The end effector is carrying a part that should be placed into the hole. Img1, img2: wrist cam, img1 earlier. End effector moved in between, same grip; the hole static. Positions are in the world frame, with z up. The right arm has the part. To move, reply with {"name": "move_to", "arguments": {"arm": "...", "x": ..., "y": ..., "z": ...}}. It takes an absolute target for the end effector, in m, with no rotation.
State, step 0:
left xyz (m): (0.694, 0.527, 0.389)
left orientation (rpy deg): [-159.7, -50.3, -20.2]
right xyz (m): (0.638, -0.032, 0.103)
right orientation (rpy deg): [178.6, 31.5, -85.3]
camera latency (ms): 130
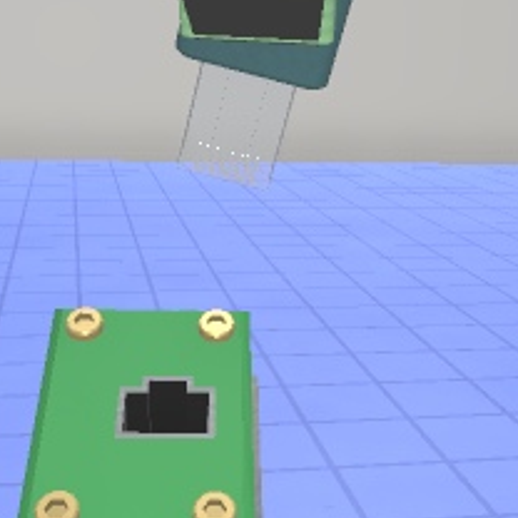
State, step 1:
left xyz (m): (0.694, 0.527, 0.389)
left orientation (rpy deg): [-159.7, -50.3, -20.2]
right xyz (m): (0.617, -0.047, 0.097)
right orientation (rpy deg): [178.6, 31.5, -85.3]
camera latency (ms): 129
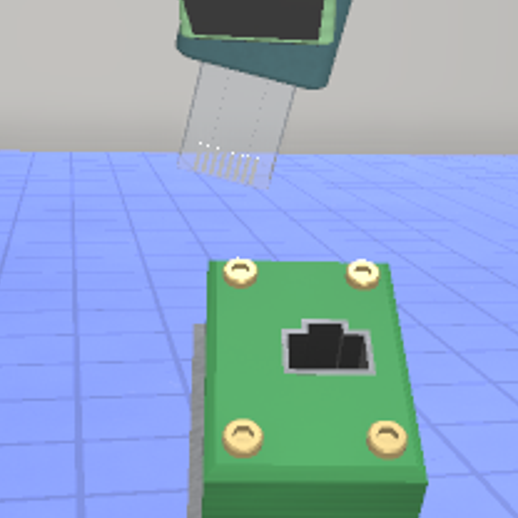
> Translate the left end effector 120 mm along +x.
{"name": "move_to", "arguments": {"arm": "left", "x": 0.814, "y": 0.527, "z": 0.389}}
